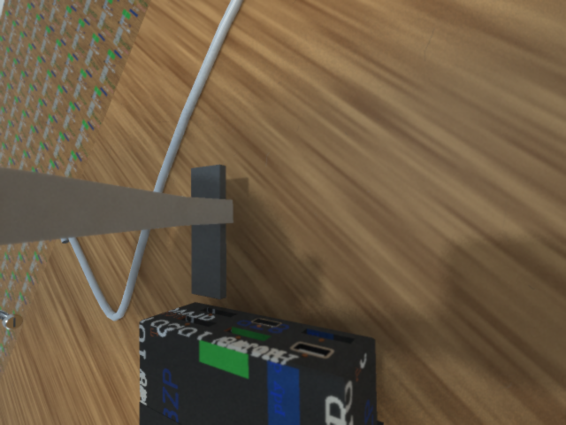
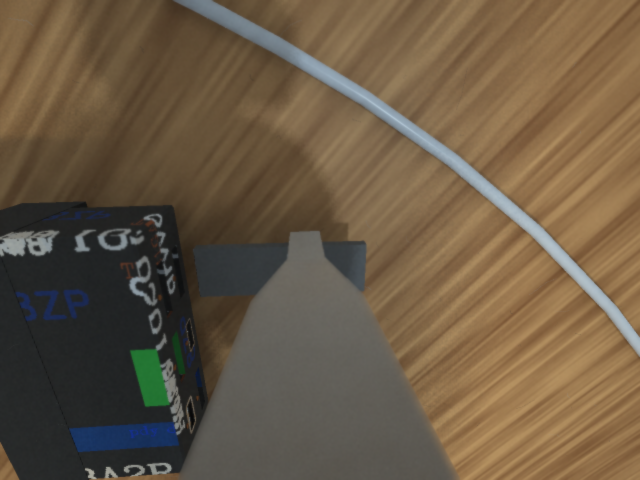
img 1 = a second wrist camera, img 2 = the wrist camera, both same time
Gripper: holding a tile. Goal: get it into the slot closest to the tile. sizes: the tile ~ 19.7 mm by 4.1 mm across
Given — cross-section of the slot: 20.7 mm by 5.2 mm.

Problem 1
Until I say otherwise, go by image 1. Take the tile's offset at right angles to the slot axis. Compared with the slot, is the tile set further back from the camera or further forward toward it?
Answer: Further forward
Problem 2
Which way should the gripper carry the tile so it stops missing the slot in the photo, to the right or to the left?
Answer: It should carry it to the right.
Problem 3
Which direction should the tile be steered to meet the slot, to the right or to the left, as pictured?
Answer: It should be steered to the right.
